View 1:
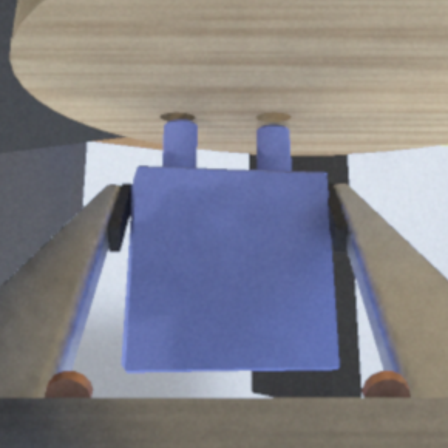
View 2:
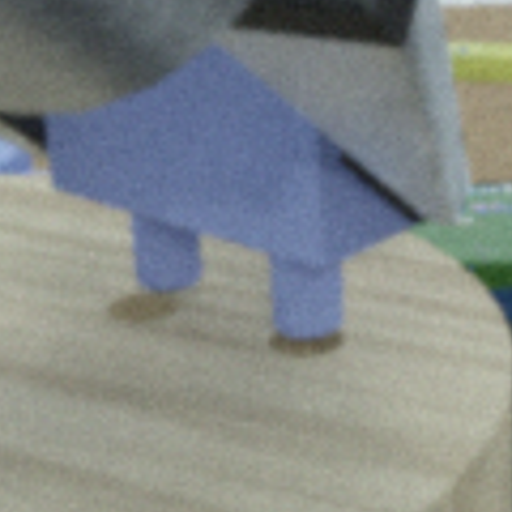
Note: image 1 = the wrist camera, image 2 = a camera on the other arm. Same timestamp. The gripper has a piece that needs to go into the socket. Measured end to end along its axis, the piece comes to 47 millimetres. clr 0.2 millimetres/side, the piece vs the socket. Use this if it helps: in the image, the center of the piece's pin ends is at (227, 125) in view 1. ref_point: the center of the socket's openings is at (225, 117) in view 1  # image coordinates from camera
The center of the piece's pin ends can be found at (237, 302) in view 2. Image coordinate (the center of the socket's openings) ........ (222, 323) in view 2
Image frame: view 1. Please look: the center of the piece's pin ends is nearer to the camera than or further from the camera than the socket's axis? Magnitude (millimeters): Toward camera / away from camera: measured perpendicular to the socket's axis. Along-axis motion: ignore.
further, 4 mm
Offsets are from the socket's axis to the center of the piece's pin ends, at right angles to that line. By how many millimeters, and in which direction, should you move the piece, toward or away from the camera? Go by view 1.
4 mm toward the camera
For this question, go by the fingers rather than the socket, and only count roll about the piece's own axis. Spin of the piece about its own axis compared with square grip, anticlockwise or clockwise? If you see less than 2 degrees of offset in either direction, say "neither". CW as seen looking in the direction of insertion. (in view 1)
clockwise
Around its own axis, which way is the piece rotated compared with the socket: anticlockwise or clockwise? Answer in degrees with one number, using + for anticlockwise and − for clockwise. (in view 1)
-11
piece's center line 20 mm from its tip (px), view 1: (227, 220)
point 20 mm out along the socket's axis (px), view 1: (225, 214)
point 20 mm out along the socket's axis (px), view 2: (208, 142)
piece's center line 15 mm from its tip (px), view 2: (227, 169)
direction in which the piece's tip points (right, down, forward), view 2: [0.04, 0.90, 0.44]
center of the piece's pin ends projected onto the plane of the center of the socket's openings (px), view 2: (238, 310)
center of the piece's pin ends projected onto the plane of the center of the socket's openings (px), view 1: (227, 121)
